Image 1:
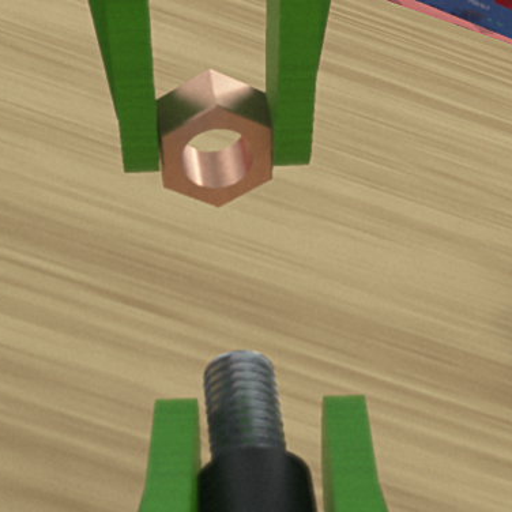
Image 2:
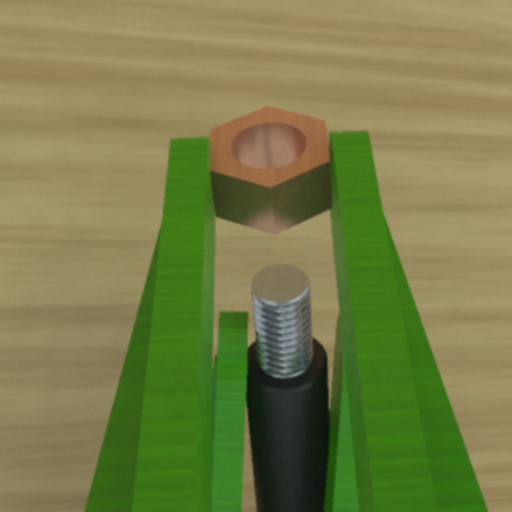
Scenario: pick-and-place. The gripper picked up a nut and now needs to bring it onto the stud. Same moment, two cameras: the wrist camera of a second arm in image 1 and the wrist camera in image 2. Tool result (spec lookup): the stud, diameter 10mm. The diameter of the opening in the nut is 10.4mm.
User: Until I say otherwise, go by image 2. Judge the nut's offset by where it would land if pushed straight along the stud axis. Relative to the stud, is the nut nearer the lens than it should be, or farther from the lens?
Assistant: Nearer
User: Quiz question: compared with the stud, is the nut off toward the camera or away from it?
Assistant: Toward it
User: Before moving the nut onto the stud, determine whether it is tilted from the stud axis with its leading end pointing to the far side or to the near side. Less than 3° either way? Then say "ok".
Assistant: ok
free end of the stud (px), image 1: (238, 373)
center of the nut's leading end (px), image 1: (217, 159)
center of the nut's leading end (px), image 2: (273, 192)
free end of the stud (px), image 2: (280, 282)
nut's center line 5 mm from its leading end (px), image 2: (270, 164)
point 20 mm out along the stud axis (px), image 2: (274, 188)
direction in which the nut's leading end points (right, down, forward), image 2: [0.06, 0.80, 0.60]
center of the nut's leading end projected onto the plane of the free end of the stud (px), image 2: (282, 340)
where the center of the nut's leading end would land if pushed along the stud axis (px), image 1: (237, 304)
